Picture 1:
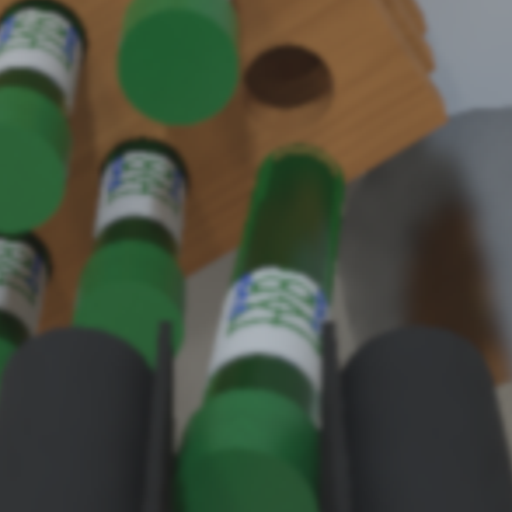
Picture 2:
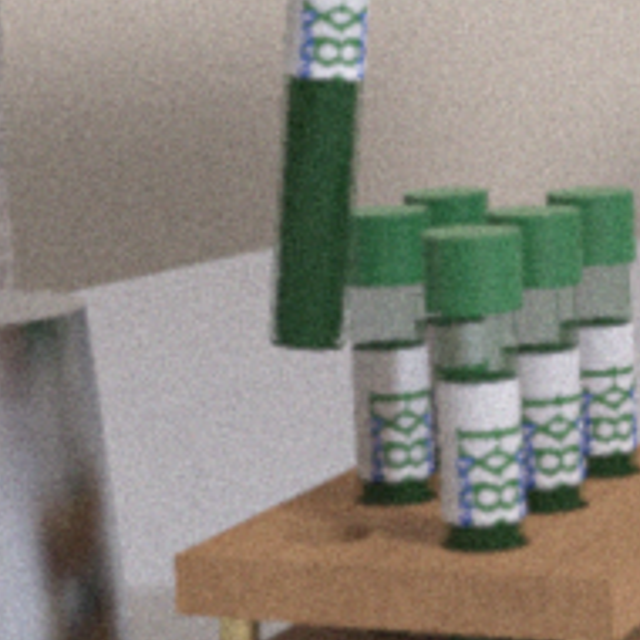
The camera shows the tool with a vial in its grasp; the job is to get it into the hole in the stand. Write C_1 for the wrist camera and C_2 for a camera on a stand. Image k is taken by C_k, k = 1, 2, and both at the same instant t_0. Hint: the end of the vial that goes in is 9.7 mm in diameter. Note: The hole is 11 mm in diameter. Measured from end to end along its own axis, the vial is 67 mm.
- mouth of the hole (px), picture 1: [287, 89]
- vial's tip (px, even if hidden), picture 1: [300, 183]
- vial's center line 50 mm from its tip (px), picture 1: [260, 409]
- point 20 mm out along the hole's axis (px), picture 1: [291, 160]
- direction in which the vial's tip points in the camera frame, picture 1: [0.09, -0.52, 0.85]
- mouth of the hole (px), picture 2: [327, 534]
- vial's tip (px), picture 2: [307, 345]
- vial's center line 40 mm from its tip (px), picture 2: [327, 15]
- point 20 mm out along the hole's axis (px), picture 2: [320, 371]
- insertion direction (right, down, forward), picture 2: [0.05, 1.00, 0.05]
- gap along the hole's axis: 23.1 mm
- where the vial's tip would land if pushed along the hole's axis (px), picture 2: [316, 534]
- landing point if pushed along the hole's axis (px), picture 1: [295, 98]

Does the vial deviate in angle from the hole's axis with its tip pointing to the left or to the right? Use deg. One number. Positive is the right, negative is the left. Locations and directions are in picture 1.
5

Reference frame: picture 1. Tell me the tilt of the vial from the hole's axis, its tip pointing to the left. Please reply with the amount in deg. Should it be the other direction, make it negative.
-5

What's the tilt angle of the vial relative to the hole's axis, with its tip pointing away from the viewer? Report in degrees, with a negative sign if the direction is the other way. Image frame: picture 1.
3

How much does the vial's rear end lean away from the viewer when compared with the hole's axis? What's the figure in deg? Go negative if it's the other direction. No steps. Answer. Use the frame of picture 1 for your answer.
-3

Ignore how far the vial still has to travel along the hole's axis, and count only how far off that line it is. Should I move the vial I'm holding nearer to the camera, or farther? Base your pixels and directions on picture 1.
I should move it nearer.

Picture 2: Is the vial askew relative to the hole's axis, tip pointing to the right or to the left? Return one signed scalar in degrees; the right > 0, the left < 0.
-6

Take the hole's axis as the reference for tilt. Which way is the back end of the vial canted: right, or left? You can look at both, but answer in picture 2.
It's canted right.
